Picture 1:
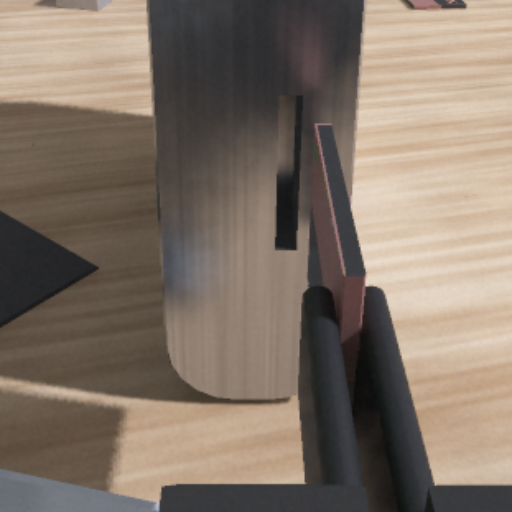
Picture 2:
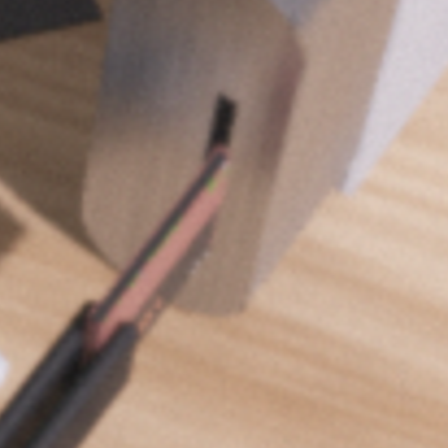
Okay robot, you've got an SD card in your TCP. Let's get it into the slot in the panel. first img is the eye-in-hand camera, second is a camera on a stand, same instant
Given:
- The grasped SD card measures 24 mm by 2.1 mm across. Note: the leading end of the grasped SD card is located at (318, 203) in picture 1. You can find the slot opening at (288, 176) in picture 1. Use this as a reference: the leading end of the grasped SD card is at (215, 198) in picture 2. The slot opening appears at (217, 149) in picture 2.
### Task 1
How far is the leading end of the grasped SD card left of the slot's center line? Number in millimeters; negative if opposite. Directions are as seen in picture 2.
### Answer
-3.7

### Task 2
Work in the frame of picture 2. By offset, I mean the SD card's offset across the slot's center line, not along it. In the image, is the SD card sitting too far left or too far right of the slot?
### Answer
Right

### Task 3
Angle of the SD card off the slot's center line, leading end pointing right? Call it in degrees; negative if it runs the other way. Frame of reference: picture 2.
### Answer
0

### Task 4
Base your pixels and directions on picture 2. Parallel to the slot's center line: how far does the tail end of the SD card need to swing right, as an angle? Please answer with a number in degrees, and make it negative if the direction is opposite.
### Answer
0
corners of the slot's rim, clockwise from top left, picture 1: (279, 95), (303, 95), (296, 250), (275, 250)
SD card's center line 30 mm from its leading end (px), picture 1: (344, 361)
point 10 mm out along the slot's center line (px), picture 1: (292, 214)
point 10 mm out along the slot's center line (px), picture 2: (178, 199)
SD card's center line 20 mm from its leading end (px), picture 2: (135, 302)
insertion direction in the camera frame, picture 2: [0.61, -0.65, 0.46]
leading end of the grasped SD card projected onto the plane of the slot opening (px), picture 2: (240, 164)
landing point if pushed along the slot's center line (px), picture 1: (314, 179)

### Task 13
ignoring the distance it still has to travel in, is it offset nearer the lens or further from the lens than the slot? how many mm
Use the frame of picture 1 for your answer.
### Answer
further from the lens, 1.0 mm
